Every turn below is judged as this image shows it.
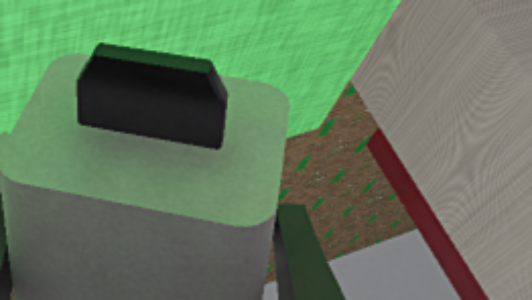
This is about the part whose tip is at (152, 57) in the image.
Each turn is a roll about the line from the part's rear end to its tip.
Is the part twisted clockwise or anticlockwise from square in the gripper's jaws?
clockwise
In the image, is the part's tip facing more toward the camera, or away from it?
toward
